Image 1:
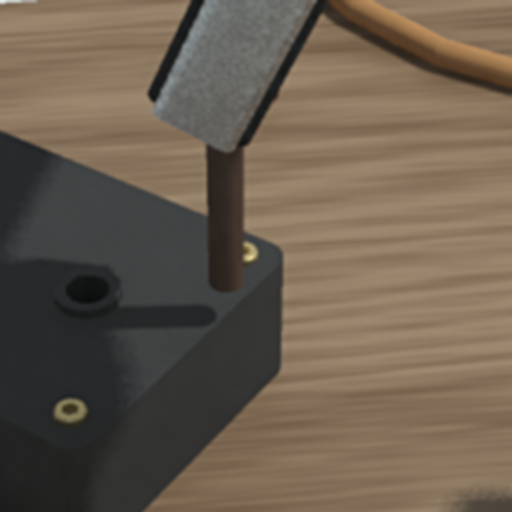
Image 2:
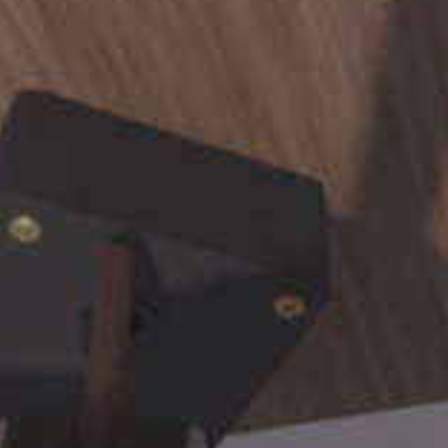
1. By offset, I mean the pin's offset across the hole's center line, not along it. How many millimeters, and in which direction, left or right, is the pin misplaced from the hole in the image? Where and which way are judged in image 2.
2.1 mm, left
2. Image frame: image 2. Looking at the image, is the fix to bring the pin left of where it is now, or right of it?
The fix is to bring it right.
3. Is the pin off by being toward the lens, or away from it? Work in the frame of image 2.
Toward the lens, 20.7 mm.
